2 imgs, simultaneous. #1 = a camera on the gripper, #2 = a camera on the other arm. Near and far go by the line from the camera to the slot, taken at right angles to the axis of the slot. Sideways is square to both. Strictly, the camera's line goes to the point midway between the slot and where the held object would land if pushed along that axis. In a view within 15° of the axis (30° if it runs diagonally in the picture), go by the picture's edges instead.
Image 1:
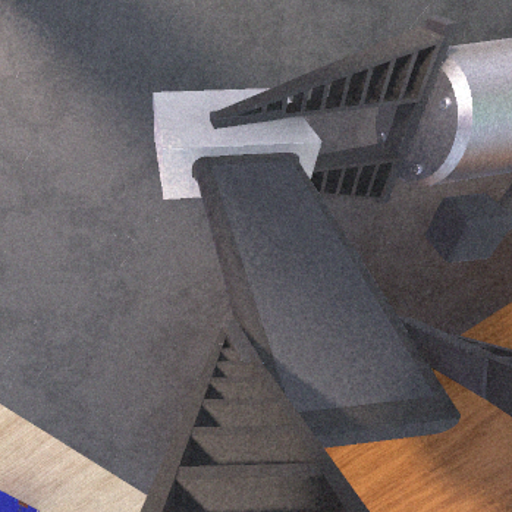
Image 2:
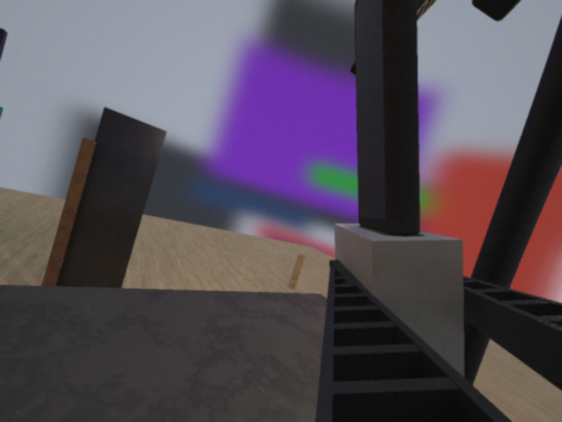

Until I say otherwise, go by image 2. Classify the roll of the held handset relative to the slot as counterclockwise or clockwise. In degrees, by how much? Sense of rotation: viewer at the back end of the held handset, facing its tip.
0°
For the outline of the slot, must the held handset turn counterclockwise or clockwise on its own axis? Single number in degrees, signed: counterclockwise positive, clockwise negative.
0
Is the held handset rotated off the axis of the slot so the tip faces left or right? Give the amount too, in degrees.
0°
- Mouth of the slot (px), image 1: (246, 167)
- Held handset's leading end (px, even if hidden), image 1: (246, 167)
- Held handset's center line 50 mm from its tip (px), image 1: (282, 247)
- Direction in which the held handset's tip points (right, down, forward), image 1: [-0.12, -0.68, 0.72]
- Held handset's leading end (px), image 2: (383, 229)
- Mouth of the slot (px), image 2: (383, 229)
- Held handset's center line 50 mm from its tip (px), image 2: (381, 111)
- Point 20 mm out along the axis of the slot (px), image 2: (382, 182)
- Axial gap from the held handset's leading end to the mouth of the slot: 0.2 mm
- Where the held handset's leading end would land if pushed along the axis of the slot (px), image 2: (383, 229)
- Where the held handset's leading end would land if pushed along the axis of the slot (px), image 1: (246, 167)
